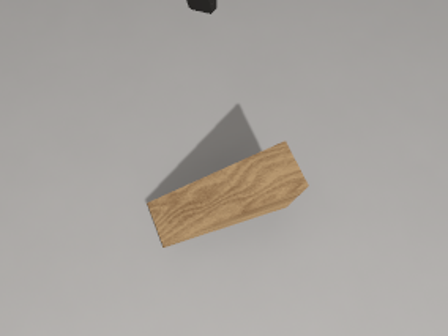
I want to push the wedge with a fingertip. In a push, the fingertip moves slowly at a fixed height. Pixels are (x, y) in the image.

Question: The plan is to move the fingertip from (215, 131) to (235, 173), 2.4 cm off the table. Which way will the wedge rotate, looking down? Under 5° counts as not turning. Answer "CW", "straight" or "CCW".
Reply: straight
